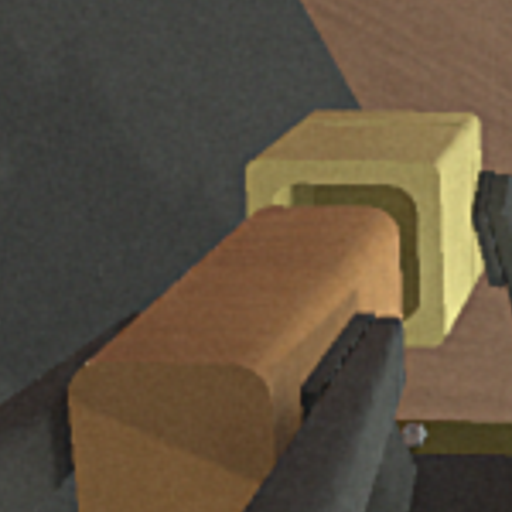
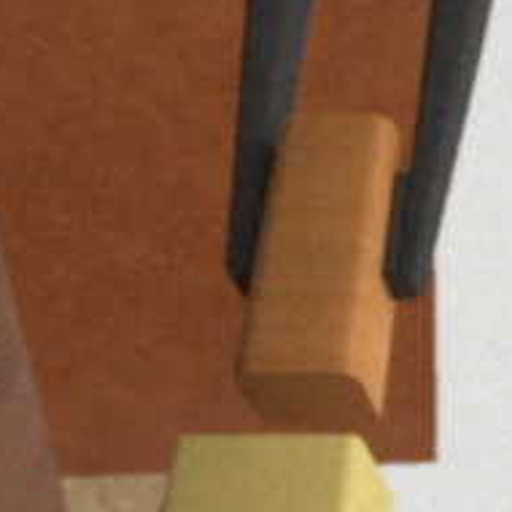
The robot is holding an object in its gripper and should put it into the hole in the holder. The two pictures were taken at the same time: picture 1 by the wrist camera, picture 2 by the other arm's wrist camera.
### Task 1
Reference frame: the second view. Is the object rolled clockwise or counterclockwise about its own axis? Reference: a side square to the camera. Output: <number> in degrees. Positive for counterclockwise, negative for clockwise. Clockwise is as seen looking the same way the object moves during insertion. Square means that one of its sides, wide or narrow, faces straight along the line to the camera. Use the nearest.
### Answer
-19
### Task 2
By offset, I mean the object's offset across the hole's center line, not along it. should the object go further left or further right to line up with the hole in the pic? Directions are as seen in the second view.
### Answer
further left
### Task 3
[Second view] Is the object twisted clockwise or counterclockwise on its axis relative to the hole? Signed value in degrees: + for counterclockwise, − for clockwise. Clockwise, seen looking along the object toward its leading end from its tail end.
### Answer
0
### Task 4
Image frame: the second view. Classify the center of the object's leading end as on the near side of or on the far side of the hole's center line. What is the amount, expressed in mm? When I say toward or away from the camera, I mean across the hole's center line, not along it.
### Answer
0.5 mm to the far side
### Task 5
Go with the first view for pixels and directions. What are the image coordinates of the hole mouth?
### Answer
(346, 253)
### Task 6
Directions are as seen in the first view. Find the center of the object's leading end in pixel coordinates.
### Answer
(324, 279)
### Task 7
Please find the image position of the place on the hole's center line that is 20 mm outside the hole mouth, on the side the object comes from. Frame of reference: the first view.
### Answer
(293, 316)
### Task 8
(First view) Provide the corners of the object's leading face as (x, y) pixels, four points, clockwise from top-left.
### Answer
(244, 205), (397, 207), (403, 352), (253, 349)
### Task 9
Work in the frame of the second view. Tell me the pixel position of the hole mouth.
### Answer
(291, 470)
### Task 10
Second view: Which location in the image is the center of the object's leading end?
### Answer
(308, 400)
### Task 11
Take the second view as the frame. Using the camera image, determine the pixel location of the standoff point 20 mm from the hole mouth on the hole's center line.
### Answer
(312, 339)
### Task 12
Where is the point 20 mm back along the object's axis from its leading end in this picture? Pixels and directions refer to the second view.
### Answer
(328, 277)
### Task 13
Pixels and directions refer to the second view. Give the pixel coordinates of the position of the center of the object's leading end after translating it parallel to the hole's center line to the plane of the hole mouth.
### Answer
(297, 473)
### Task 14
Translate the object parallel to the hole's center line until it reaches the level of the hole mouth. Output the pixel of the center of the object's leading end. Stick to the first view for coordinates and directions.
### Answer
(351, 247)
